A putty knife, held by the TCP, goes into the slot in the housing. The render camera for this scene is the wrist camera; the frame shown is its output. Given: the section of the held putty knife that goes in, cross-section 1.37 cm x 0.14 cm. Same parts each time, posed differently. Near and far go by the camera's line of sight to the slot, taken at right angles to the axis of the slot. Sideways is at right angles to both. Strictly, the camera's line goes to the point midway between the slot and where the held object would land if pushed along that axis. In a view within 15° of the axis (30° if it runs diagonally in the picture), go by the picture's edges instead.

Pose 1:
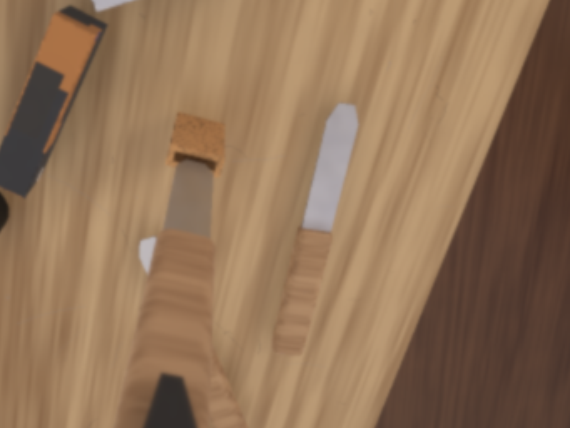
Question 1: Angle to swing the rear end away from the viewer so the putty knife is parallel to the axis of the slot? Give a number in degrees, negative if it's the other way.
0
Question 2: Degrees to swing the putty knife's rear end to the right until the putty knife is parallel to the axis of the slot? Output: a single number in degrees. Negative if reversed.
0
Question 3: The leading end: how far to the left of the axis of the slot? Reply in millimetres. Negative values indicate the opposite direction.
-0.3
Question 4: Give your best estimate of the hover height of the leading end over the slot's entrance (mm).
0.8

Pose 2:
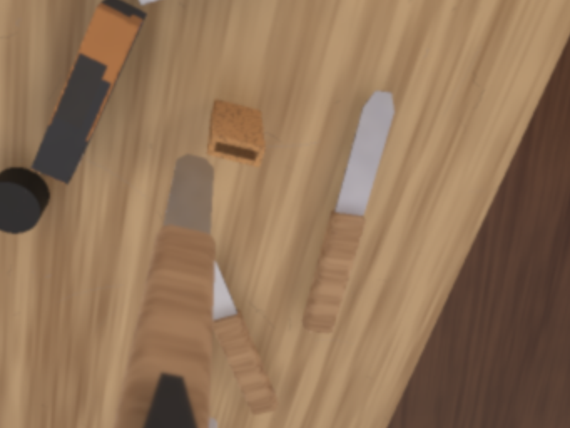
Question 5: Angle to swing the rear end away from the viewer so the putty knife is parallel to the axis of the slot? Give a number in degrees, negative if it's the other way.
+3
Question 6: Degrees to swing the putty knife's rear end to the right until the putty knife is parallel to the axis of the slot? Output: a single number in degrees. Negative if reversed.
0
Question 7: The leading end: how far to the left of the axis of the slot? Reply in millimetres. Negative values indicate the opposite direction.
+14.7
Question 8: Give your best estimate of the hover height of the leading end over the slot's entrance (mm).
6.2

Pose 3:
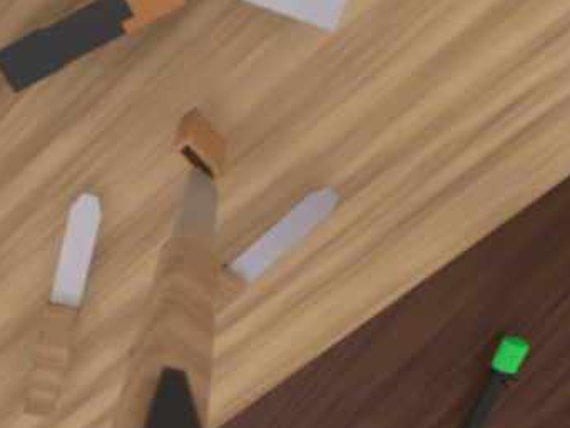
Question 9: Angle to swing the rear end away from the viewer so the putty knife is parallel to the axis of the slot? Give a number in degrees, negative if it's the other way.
+1
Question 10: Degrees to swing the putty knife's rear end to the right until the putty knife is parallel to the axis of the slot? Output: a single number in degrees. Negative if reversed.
+1
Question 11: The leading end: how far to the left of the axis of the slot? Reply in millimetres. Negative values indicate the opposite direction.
-3.1
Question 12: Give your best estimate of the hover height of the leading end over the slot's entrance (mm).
1.3

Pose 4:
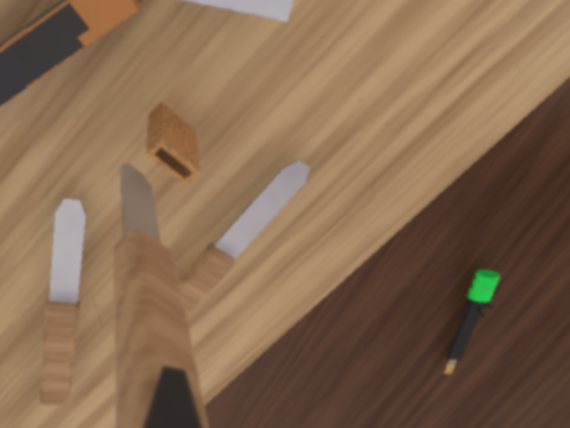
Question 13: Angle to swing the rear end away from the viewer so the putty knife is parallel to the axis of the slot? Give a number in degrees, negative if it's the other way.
+6
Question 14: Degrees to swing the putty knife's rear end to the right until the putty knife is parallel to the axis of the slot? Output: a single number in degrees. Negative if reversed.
-5
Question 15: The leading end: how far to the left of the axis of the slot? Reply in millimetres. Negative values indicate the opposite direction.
+14.2
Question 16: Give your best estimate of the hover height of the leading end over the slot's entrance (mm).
9.0

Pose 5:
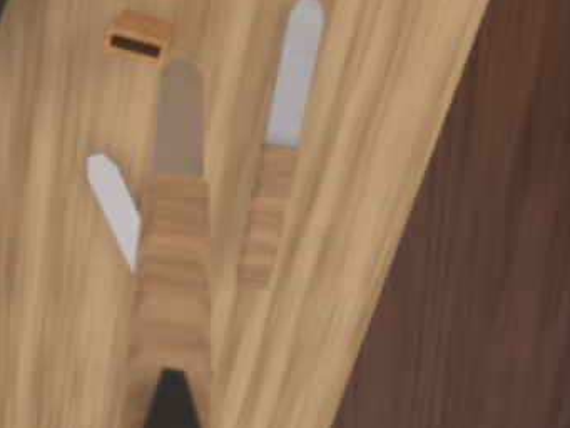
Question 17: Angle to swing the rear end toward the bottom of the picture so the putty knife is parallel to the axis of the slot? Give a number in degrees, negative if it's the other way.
-18
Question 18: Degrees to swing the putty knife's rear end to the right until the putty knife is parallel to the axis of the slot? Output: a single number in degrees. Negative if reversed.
-1
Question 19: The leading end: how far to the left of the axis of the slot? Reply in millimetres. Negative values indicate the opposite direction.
-15.8
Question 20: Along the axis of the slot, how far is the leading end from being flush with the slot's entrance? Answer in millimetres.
Unclear when looking along the axis: roughly 0 to 16 mm. A side view would settle it.

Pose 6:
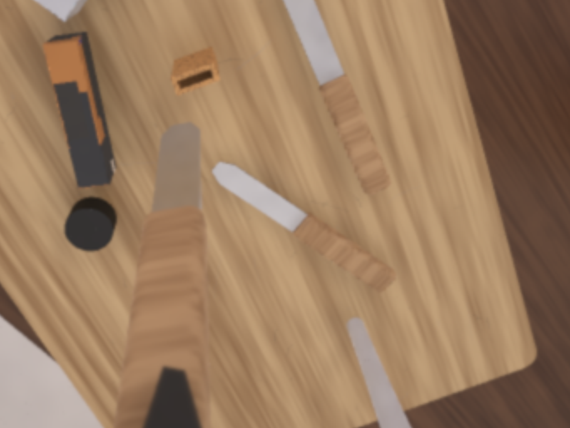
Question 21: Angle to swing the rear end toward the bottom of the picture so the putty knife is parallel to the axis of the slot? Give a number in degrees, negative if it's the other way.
-7
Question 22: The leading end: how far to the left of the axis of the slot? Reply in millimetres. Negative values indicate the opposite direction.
+4.5
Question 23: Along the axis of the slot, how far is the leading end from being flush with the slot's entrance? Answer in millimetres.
Unclear when looking along the axis: roughly 55 to 82 mm. A side view would settle it.

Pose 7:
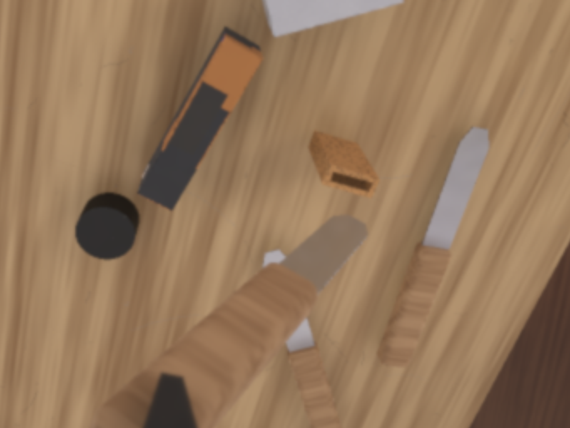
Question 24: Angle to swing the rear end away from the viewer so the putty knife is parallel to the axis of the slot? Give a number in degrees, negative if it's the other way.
+22
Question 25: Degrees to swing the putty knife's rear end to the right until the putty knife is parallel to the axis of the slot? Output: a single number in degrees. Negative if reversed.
+22
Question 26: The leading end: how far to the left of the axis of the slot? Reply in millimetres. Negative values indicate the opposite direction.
+4.3
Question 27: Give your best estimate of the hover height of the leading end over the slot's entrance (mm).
20.8

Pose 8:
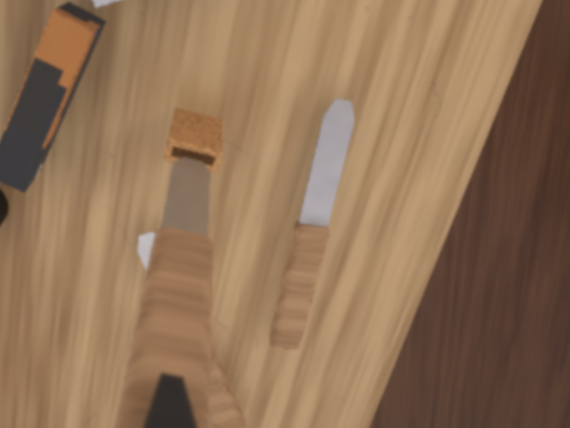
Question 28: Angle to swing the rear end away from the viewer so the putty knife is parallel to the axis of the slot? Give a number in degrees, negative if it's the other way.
0
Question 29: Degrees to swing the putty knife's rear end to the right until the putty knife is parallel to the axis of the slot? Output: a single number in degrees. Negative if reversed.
0
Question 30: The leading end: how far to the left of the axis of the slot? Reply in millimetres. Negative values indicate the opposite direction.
0.0
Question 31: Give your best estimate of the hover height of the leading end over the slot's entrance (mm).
3.6
